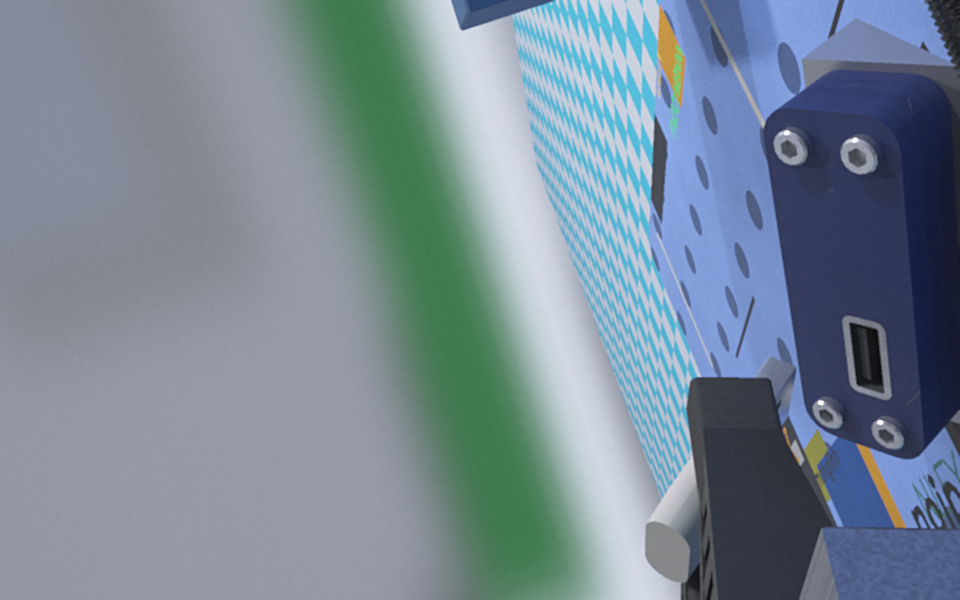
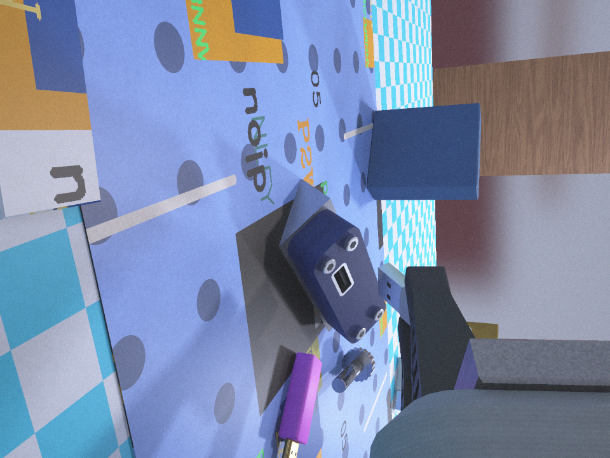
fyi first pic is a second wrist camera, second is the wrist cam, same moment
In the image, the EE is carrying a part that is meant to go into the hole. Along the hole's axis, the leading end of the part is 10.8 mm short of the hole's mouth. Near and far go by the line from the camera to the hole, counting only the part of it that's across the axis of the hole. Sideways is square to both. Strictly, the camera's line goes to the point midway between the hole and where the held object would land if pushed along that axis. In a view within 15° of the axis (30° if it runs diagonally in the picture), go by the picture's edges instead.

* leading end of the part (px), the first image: [779, 385]
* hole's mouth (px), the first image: [867, 358]
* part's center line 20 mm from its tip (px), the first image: [716, 478]
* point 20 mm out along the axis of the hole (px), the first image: [791, 434]
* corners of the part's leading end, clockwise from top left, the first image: [769, 354], [797, 366], [788, 416], [761, 403]
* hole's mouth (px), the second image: [342, 279]
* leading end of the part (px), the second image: [383, 278]
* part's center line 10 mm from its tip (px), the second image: [403, 295]
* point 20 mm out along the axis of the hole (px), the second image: [387, 313]
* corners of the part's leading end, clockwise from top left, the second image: [377, 267], [388, 261], [388, 288], [377, 294]
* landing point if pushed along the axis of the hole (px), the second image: [359, 261]
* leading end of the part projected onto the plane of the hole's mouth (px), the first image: [818, 348]

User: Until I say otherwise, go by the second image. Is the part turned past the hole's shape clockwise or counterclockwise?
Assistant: clockwise

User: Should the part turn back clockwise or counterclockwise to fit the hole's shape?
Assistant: counterclockwise

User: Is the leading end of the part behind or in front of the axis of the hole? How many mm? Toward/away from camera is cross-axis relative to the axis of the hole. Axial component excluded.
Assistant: 1.9 mm behind

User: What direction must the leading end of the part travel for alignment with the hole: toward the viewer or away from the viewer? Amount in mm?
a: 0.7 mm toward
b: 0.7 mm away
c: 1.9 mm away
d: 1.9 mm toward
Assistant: d

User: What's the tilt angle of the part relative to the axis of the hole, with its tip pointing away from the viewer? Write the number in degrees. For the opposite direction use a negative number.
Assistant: 8

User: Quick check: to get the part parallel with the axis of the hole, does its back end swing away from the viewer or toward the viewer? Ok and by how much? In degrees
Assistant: 8° away

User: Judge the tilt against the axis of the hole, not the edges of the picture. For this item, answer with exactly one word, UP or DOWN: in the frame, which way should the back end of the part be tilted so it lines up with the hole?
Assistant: UP

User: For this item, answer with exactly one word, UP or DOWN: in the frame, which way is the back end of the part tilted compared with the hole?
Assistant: DOWN

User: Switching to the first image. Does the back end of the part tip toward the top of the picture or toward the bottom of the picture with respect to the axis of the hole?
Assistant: down

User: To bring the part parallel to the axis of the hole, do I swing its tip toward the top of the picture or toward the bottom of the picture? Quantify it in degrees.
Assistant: 9° down
